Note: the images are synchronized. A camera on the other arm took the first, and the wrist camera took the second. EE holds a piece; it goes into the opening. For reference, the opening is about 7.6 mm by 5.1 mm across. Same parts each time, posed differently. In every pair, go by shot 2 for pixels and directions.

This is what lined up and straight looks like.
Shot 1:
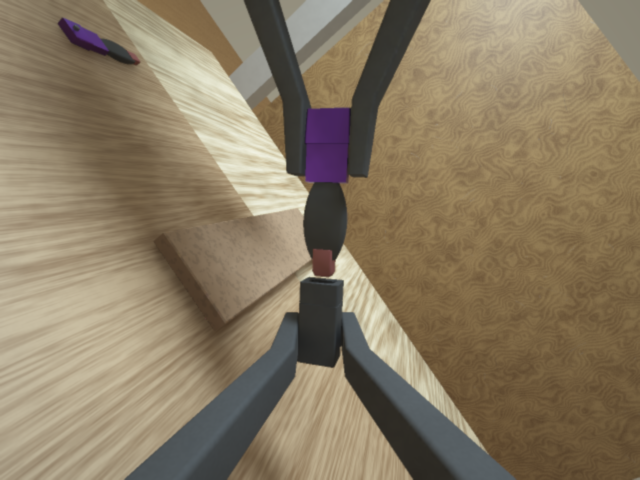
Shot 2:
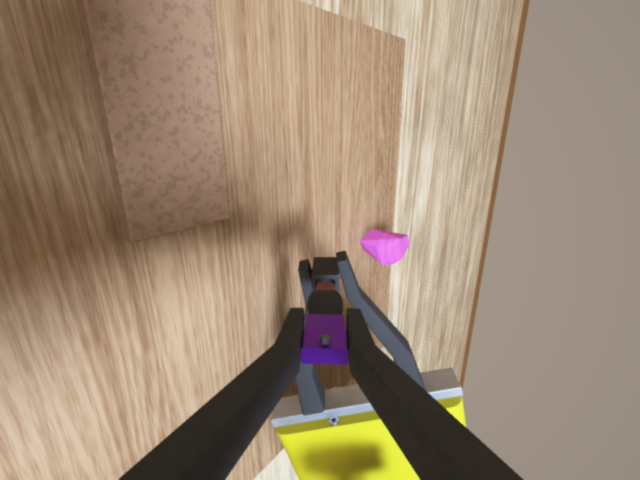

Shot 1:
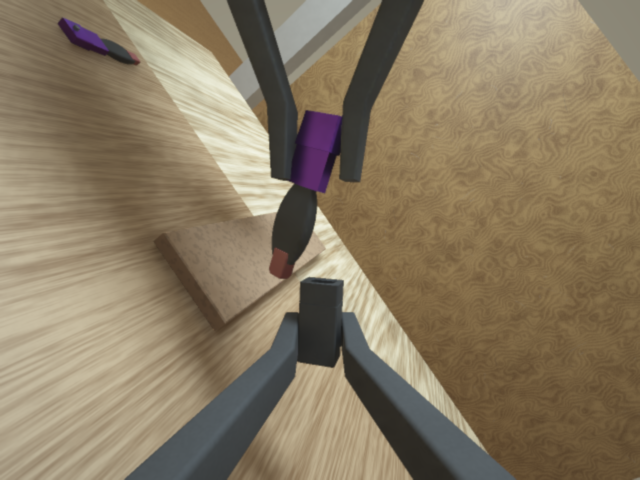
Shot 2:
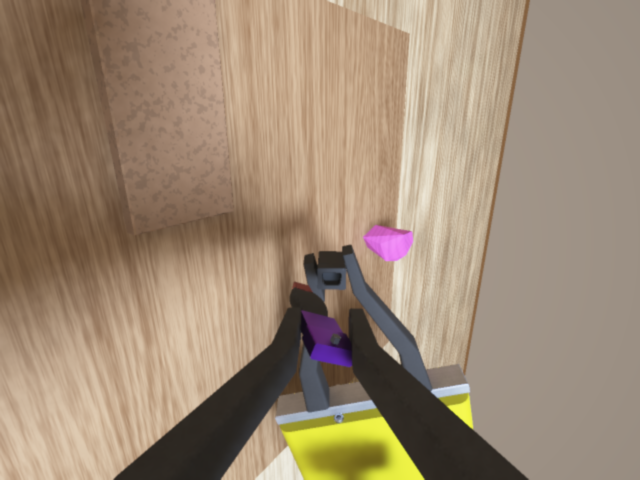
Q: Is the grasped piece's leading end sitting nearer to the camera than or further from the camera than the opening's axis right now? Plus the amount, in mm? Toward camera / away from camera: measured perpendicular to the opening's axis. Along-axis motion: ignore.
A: Further, 4.1 mm

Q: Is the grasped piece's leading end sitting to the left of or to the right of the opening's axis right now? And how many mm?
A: Left, 12.6 mm
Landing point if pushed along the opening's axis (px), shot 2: [299, 286]
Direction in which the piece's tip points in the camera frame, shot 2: [-0.25, -0.26, 0.93]
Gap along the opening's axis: 0.9 mm

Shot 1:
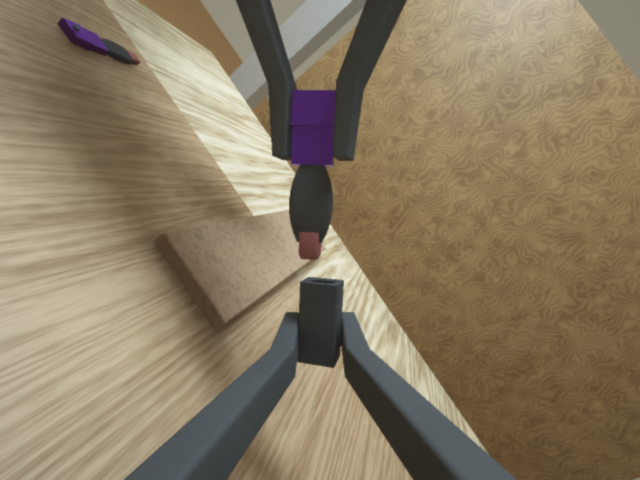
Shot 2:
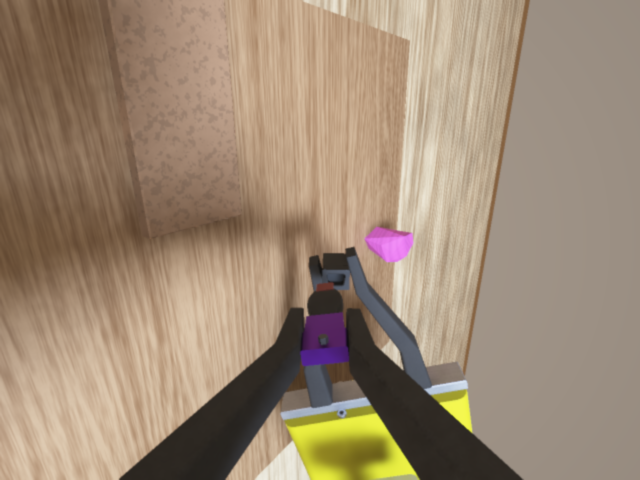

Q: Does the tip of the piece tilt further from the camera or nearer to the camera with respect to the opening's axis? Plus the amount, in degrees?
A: 0°

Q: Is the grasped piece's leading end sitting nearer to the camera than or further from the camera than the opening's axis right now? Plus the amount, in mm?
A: Further, 0.3 mm

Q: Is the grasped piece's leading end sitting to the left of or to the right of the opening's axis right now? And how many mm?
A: Left, 4.4 mm
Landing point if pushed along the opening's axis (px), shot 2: [325, 281]
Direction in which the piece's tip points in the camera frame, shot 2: [0.02, -0.26, 0.97]
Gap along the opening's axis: 6.3 mm

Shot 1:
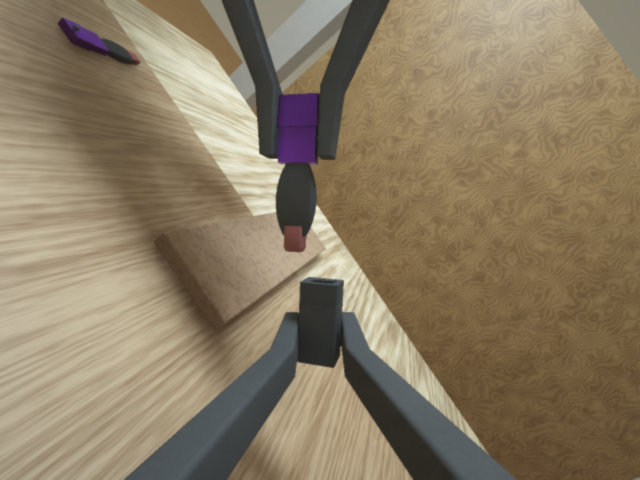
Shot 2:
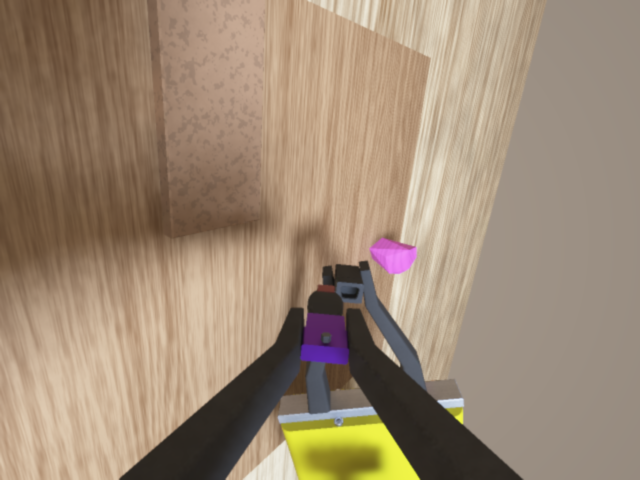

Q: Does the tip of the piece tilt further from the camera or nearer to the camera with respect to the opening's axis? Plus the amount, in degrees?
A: Further, 2°

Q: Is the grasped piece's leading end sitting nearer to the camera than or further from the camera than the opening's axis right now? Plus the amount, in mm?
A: Nearer, 5.8 mm

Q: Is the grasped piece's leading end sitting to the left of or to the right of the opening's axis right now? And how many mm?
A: Left, 9.8 mm
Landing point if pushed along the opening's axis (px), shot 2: [325, 281]
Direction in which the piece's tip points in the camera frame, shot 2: [0.02, -0.23, 0.97]
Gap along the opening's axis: 7.6 mm
